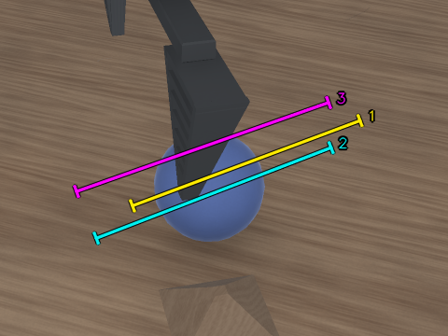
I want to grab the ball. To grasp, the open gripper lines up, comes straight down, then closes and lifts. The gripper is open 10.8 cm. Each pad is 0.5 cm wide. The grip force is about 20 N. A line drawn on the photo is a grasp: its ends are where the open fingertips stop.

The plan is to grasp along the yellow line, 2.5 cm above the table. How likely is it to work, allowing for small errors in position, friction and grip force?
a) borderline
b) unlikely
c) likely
c
